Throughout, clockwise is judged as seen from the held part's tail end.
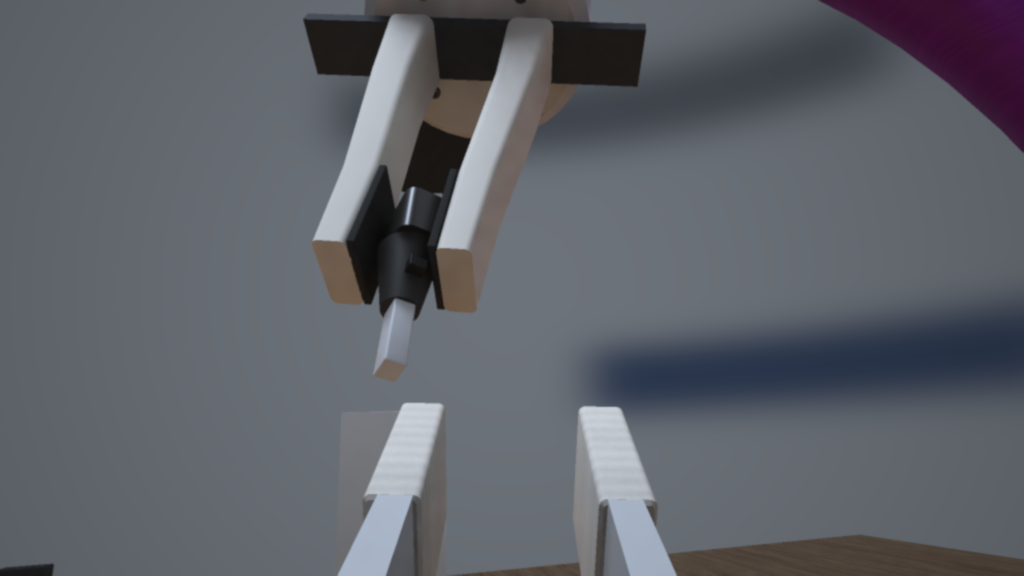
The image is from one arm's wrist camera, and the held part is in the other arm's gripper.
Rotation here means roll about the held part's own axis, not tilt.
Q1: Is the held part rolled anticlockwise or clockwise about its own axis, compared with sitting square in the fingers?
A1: Anticlockwise

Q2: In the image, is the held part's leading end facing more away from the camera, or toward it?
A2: Toward

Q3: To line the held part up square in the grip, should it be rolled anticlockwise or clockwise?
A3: Clockwise
